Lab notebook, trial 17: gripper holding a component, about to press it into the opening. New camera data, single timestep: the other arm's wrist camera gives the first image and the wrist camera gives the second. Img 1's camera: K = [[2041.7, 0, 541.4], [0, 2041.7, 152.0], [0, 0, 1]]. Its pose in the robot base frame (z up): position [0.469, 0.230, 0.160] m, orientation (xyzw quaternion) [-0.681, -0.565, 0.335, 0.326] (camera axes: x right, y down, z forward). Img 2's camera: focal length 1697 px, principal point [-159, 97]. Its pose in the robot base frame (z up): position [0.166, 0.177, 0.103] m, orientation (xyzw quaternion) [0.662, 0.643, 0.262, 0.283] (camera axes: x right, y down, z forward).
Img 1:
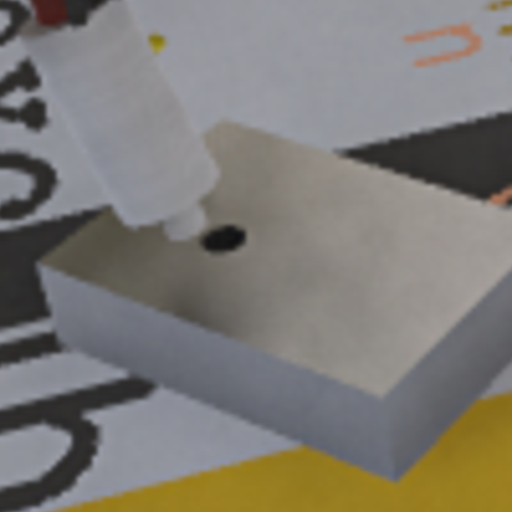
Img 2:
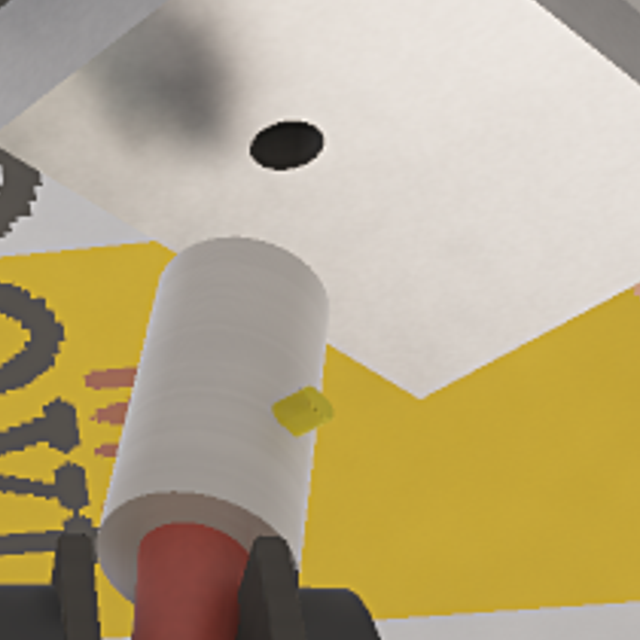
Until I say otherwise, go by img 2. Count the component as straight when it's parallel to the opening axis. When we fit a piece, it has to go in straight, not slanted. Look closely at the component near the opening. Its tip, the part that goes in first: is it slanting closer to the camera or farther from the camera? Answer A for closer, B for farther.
B
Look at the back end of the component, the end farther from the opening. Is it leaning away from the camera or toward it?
Toward it
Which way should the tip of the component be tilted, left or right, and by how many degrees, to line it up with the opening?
Left, 13 degrees
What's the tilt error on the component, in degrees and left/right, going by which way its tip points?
13° right
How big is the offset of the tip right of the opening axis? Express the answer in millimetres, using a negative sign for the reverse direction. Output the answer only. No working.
-4.5
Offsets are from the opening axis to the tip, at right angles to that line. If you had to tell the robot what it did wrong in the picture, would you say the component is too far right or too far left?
I'd say it's too far left.
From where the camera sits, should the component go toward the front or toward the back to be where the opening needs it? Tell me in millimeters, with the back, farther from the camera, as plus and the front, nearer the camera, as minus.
-5.1 mm
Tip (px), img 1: [189, 230]
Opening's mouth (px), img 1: [223, 239]
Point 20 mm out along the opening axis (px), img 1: [193, 104]
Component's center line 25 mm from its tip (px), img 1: [90, 51]
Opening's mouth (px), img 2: [287, 145]
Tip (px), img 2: [249, 262]
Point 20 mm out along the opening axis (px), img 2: [335, 358]
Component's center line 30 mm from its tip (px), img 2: [196, 558]
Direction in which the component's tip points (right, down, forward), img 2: [0.30, -0.55, 0.78]
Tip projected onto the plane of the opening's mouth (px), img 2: [237, 199]
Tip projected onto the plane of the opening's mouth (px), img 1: [199, 273]
